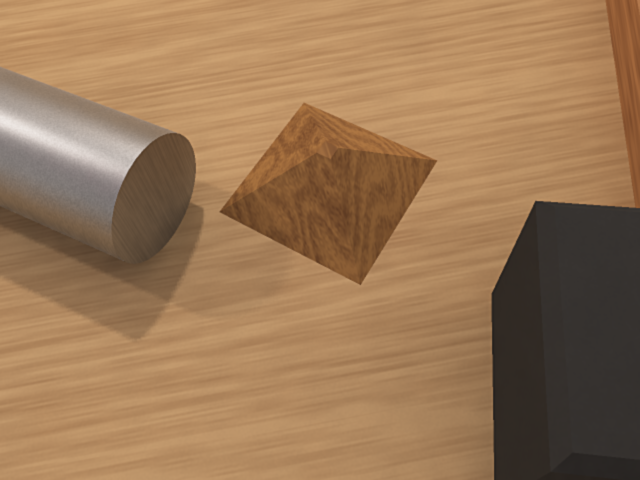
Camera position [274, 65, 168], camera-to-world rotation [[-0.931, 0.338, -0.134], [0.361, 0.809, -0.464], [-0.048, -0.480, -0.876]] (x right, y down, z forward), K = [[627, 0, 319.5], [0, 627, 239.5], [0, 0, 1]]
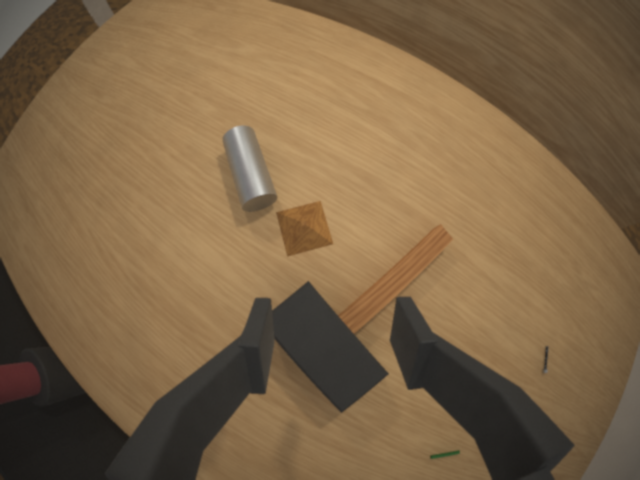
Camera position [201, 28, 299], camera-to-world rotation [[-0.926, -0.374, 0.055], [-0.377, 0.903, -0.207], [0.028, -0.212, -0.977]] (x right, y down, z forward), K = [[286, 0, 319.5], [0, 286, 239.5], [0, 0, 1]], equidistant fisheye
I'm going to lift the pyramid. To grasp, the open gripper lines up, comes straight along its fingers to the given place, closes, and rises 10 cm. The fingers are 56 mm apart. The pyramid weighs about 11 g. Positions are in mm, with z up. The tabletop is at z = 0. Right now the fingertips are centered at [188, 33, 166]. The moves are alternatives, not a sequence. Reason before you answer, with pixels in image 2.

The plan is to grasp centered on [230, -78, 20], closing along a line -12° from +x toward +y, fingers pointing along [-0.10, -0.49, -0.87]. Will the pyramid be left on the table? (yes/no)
Open fingertips: [303, 181] and [347, 209]
Their height above the table: 20 mm
Way in: clear.
Between the pads: nothing. They close 9 mm to the side of it.
Answer: yes

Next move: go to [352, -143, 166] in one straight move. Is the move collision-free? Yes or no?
Path of the gripper's tip: [333, 321] to [221, 16]
Height above the table: 166 mm to 166 mm
Nothing is in the way.
Answer: Yes
